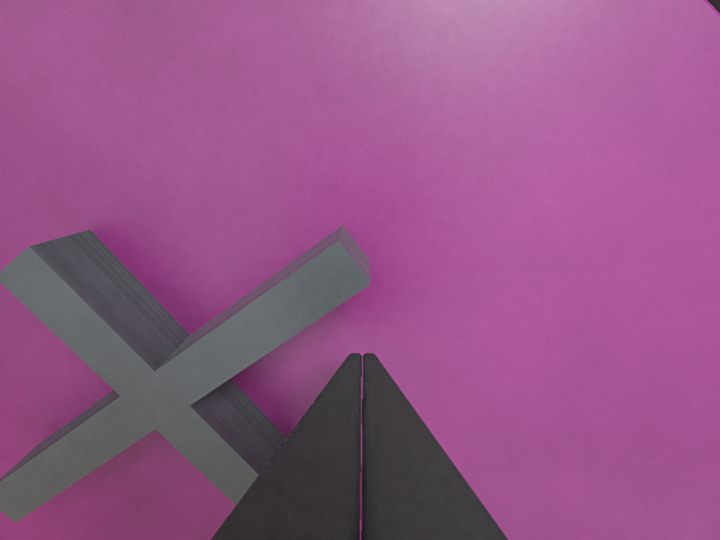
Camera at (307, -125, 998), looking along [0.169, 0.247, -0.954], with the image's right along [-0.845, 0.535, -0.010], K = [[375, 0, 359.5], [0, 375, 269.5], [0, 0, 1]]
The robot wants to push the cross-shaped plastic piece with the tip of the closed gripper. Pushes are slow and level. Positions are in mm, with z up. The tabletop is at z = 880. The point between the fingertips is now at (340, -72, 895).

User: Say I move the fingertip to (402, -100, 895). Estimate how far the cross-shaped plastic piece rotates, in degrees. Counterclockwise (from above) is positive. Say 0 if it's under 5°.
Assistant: 0

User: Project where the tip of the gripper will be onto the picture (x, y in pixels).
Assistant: (154, 387)

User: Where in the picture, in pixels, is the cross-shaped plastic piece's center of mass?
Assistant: (173, 378)

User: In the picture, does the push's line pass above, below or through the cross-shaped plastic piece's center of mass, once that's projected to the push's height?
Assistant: Through it
